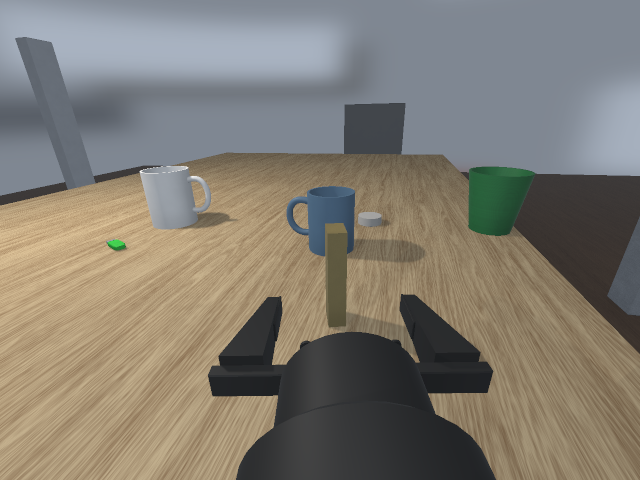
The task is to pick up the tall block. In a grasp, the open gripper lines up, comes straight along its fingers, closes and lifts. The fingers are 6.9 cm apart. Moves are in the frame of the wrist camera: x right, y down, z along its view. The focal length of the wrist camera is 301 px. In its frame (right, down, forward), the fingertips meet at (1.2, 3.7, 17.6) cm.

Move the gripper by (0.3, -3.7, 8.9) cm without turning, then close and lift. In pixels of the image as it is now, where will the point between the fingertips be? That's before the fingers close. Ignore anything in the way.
(337, 239)

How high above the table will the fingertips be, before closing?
8.4 cm

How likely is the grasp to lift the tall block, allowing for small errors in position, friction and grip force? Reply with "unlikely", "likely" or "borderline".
likely
